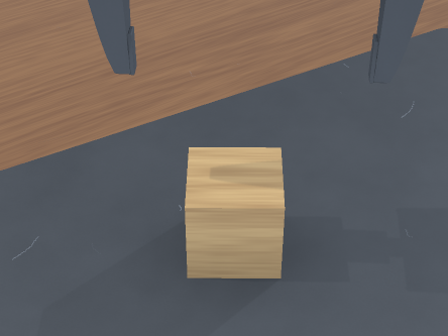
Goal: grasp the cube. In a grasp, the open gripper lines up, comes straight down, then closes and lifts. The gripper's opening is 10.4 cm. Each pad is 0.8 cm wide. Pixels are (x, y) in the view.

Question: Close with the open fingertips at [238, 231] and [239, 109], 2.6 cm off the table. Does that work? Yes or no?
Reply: No
